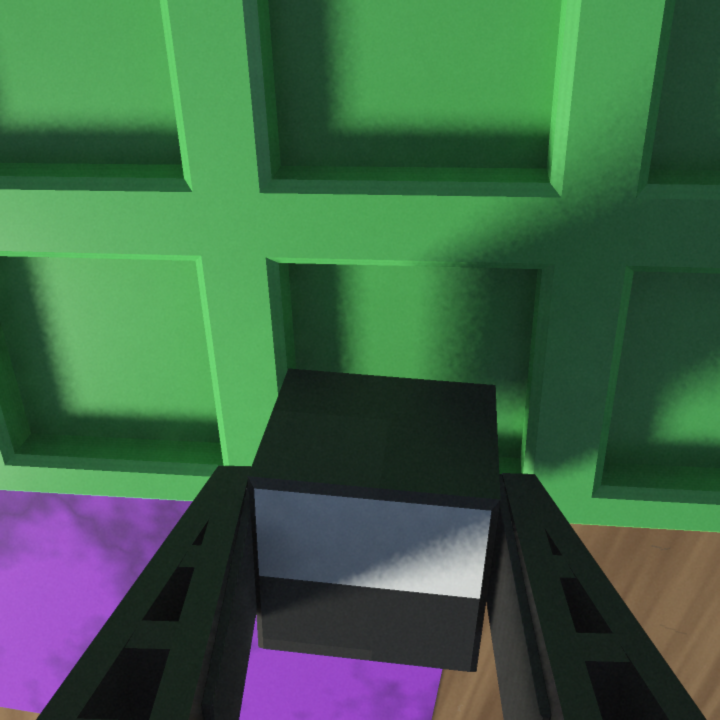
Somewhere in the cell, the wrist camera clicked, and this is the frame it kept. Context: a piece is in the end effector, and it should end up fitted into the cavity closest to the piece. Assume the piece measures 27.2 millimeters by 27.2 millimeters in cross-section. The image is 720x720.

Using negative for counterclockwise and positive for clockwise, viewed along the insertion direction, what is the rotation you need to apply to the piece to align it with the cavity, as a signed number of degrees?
-3°
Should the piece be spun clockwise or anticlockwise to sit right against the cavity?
anticlockwise
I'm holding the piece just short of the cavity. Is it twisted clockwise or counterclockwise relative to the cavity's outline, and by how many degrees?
Clockwise, 3 degrees.
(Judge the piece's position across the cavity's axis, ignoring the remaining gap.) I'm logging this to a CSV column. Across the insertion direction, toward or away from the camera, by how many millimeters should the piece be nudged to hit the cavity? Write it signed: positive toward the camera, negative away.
8.0
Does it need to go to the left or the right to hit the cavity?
right
